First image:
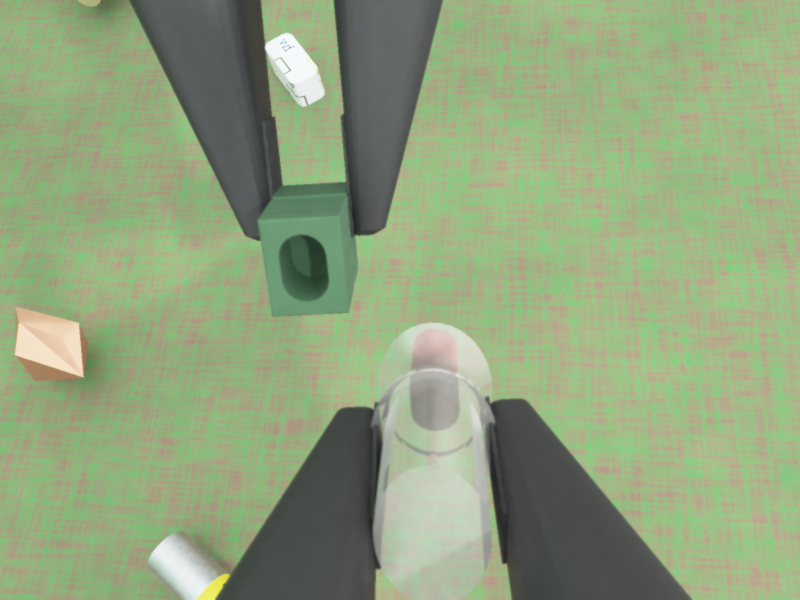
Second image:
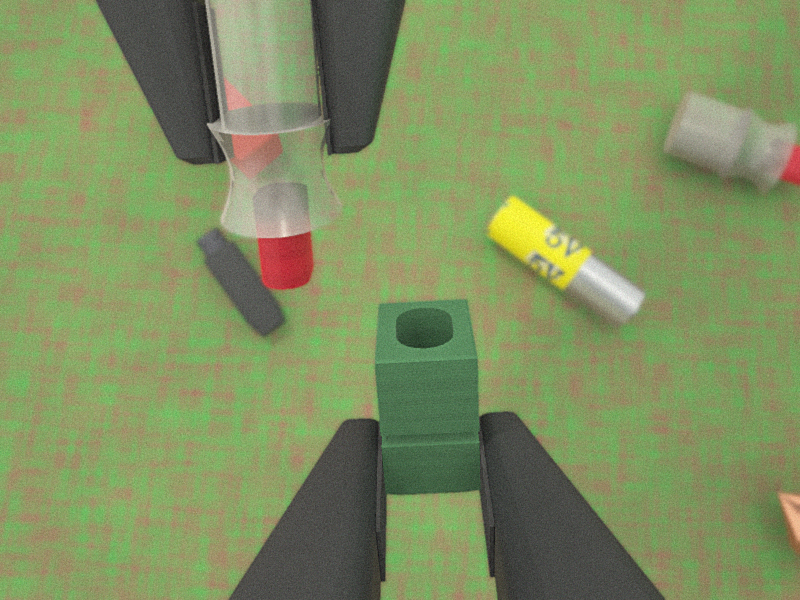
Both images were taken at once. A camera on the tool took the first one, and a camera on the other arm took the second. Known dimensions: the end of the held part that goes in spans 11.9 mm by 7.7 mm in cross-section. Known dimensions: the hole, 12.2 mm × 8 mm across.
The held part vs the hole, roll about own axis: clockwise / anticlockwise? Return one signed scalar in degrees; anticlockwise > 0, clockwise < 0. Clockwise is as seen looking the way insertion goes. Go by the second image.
0

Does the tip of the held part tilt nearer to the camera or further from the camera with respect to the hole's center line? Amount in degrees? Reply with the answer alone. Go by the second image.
nearer, 1°

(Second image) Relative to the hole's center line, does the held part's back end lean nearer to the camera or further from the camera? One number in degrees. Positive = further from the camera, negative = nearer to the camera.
1

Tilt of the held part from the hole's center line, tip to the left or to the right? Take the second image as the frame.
left

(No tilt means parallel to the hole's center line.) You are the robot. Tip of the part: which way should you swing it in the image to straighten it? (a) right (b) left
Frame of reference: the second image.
a

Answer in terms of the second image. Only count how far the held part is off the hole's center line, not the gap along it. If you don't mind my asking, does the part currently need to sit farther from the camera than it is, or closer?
closer
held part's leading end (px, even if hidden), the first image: [435, 356]
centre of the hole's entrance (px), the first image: [304, 268]
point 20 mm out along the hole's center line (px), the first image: [284, 319]
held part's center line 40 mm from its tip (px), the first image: [432, 513]
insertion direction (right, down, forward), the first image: [0.02, -0.41, 0.91]
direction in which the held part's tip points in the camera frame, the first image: [0.05, -0.42, 0.90]
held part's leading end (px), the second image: [289, 275]
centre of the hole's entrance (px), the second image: [424, 327]
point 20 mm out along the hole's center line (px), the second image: [417, 189]
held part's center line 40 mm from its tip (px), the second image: [261, 10]
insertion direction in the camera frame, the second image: [0.06, 0.90, 0.43]
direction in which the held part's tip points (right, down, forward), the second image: [0.03, 0.91, 0.42]
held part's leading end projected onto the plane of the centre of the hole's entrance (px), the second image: [290, 284]
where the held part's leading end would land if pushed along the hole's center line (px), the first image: [435, 352]

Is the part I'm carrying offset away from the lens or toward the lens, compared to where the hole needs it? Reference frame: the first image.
It's offset away from the lens.

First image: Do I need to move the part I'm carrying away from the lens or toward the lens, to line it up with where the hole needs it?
I need to move it toward the lens.
